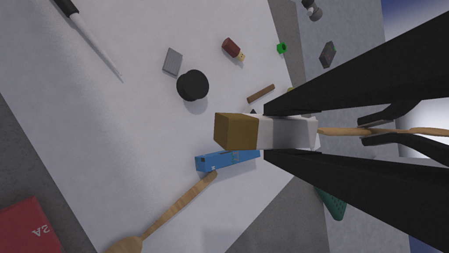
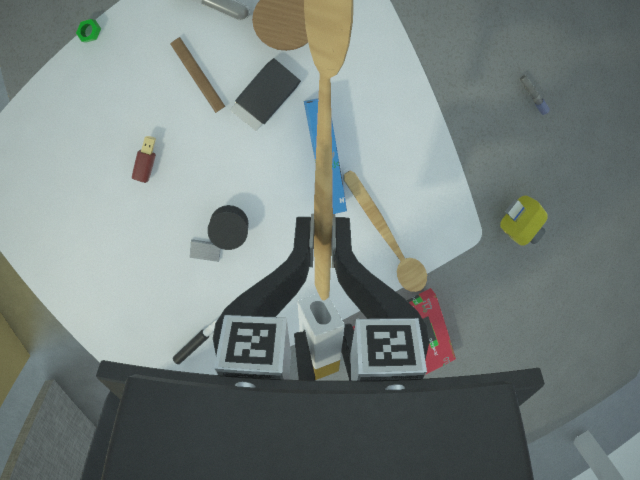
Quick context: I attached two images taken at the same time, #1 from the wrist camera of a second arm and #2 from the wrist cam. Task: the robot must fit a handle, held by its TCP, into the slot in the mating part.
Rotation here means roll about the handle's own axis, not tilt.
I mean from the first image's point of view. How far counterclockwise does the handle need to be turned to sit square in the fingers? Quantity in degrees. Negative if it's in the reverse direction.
24
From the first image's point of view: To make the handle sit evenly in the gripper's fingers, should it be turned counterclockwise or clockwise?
counterclockwise
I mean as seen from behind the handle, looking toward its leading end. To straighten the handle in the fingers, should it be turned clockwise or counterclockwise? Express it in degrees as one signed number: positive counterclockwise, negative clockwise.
-24
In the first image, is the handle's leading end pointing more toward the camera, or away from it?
toward
